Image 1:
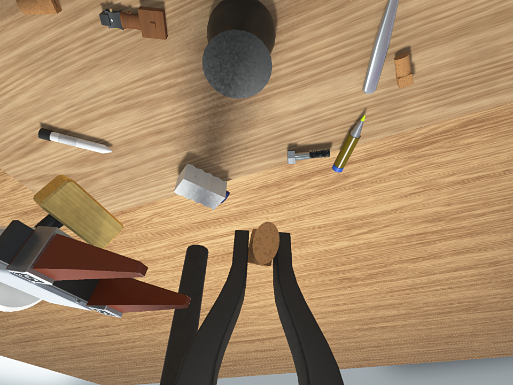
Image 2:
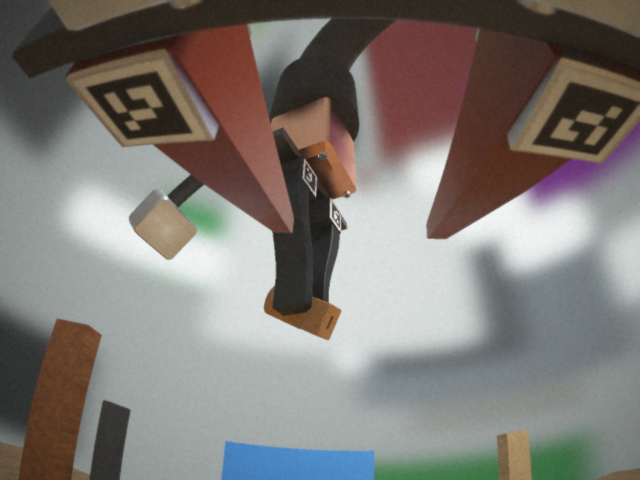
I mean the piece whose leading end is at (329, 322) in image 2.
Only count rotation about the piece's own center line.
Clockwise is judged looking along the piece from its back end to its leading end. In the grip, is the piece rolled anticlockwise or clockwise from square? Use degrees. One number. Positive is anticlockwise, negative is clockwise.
-8

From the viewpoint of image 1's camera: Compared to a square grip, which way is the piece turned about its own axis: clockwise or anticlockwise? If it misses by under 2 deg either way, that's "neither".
Clockwise

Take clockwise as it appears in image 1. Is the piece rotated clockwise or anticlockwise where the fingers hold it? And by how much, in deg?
8 deg clockwise

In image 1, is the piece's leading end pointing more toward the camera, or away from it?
Away

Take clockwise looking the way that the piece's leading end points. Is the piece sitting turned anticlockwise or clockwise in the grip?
Clockwise
